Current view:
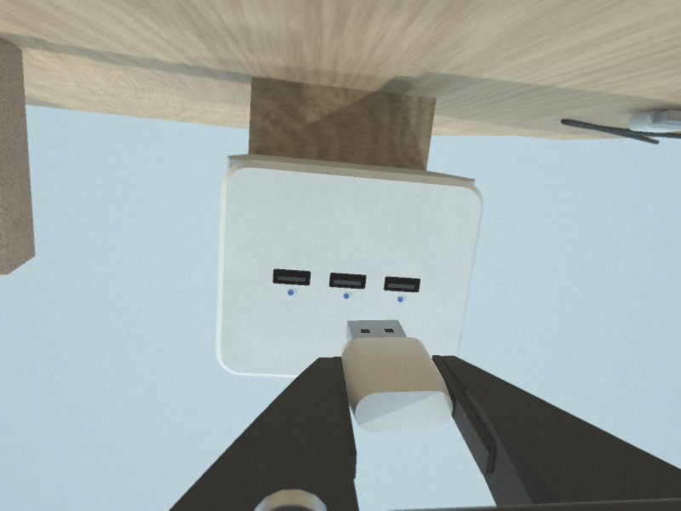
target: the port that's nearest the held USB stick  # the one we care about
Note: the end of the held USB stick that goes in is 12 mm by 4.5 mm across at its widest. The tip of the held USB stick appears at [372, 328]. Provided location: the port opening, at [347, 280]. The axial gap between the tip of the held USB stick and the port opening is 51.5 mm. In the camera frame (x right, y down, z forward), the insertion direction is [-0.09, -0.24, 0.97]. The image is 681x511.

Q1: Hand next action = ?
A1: Tilt the held USB stick's back end 3 deg towards the camera, pivoting on its leading end. Roll it 4 deg clockwise, as seen from its back end. Shift the held USB stick 2 mm left and 4 mm away from the camera. Then guide it straight in.
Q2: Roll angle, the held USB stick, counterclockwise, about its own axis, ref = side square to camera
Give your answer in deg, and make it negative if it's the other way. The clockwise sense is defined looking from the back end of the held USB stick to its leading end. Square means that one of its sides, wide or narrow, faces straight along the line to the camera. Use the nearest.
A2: -22
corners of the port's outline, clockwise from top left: [330, 272], [366, 274], [365, 289], [328, 287]
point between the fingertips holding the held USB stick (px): [386, 365]
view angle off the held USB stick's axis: 28 deg
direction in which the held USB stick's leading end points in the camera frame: [-0.10, -0.28, 0.95]
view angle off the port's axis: 18 deg
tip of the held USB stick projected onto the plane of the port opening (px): [348, 269]
